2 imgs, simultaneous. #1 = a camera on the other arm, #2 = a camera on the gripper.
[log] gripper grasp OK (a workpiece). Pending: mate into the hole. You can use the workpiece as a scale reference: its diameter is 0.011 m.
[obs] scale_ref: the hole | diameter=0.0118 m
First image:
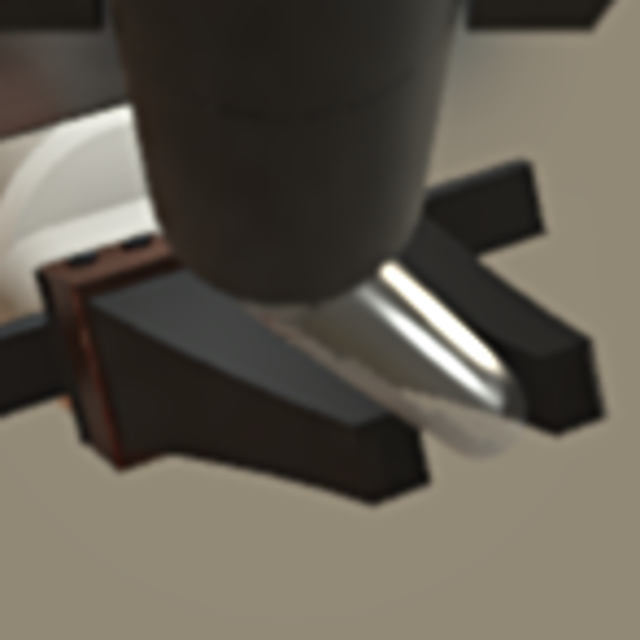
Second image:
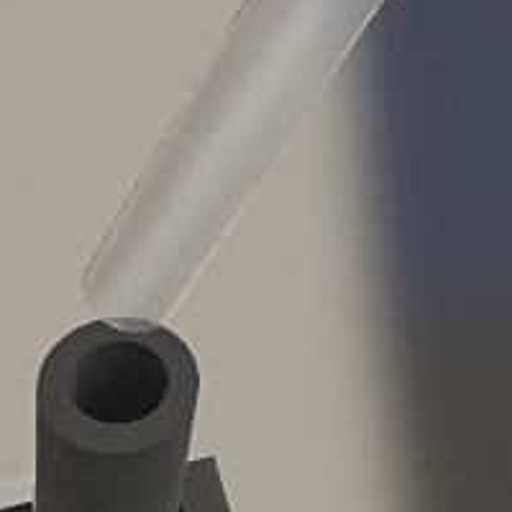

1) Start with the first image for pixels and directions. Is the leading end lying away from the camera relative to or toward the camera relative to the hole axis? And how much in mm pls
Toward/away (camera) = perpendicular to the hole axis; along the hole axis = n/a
0 mm
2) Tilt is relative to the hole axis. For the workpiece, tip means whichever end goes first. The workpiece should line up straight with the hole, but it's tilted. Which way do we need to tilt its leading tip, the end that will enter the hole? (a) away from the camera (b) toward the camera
a
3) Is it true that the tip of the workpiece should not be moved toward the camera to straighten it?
Yes
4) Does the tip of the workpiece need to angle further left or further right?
Further right
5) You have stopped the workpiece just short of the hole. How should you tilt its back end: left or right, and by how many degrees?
Left, 19°
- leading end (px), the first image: [285, 254]
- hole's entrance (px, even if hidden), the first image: [285, 175]
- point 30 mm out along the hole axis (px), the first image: [287, 308]
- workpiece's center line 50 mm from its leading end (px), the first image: [442, 380]
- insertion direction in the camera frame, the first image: [0.00, -0.32, -0.95]
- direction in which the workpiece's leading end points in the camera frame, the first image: [-0.32, -0.24, -0.92]
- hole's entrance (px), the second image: [119, 381]
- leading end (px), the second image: [126, 295]
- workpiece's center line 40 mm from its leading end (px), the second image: [290, 35]
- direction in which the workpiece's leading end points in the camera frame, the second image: [-0.50, 0.73, 0.47]
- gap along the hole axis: 16 mm
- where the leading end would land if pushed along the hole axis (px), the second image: [119, 380]
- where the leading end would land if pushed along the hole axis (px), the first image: [284, 175]
